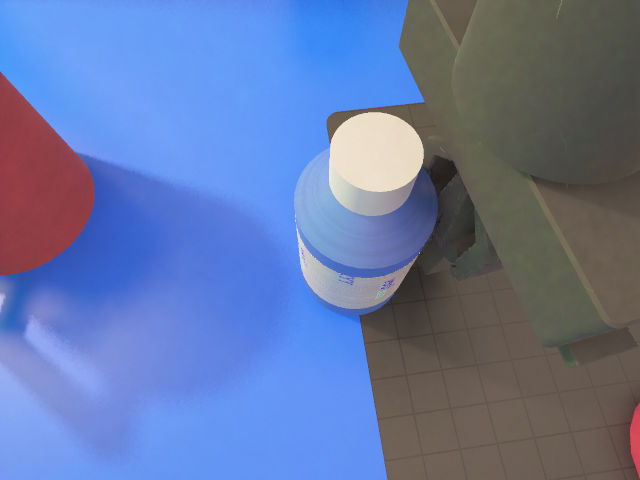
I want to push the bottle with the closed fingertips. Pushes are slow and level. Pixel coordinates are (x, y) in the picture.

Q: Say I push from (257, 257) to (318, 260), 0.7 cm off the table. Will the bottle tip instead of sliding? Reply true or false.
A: false
